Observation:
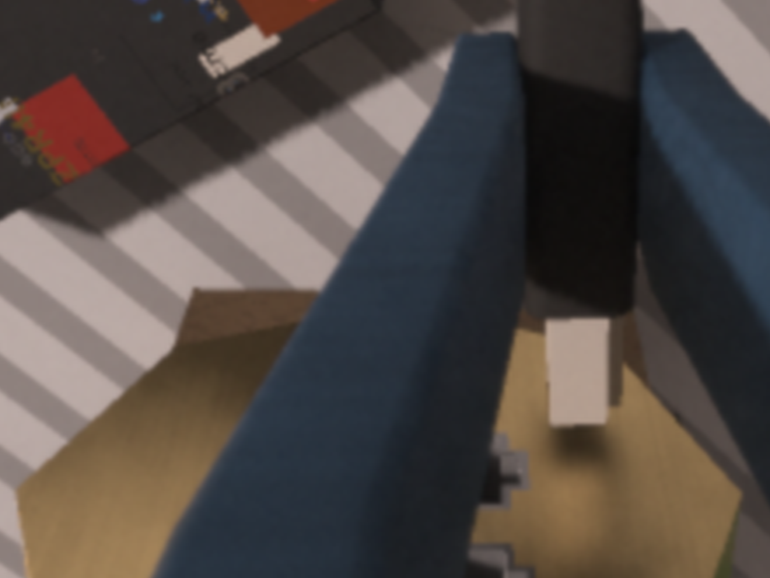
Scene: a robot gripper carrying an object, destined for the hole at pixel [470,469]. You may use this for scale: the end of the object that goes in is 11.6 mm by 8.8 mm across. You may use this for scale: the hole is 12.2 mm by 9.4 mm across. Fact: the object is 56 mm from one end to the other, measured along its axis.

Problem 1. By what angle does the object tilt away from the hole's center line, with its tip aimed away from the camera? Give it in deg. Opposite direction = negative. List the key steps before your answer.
If it were straight, the object would be seen about 55° from end-on
It's seen about 56° from end-on
Its back end leans 56 - 55 = 1° away from the camera, so its tip points towards the camera
So: -1
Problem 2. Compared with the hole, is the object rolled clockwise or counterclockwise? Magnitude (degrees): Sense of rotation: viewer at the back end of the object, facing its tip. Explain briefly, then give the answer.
Across its tip, its midline runs from (538, 399) to (610, 396)
Matched to the hole, that would run from (538, 399) to (610, 396)
So it's rolled about 0°
So: 0 degrees
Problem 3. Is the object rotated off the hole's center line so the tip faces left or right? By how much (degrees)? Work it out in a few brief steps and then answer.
Tip at (574, 398)
30 mm back along its center line: (576, 174)
If it were straight, that would be at (590, 177)
The difference has a component of 13.4 px left
At about 8.84 px/mm, that's 13.4 / 8.84 = 1.5 mm
Its back end leans asin(1.5 / 30) = 3° that way, so its tip points right
So: Right, 3 degrees
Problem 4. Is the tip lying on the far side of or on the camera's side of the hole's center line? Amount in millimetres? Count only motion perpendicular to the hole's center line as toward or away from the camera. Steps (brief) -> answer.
Tip at (574, 398), hole at (470, 469)
Gap along the axis ≈ 3.1 mm
Pushed straight in, it lands at (573, 418)
Its miss has a component of 56.2 px away from the camera
Scale that way ≈ 5.2 px/mm
Offset = 56.2 / 5.2 = 10.8 mm
So: Far side, 10.8 mm
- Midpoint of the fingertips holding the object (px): (574, 126)
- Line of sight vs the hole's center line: 52 degrees
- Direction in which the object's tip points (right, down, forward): [0.00, 0.92, 0.39]
